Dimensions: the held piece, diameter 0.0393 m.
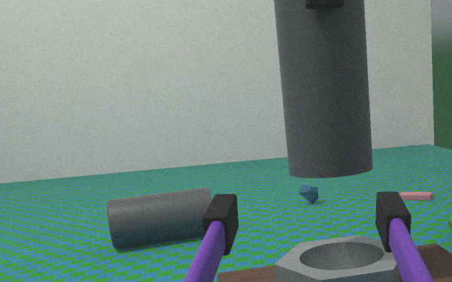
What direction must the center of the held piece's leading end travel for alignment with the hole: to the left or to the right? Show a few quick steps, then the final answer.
Leading end at [330, 170], hole at [341, 254]
Gap along the axis ≈ 40.9 mm
Pushed straight in, it lands at [336, 253]
Its miss has a component of 4.6 px to the left
Scale that way ≈ 2.07 px/mm
Offset = 4.6 / 2.07 = 2.2 mm
So: right
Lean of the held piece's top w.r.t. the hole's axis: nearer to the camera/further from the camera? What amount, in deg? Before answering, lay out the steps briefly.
If it were straight, the held piece would be seen about 81° from end-on
It's seen about 81° from end-on
Its top leans 81 - 81 = 0°
So: 0°
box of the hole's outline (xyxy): [299, 242, 383, 270]
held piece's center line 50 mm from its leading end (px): [323, 60]
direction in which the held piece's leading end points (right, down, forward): [0.07, 0.97, 0.21]
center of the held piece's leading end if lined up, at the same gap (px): [335, 171]
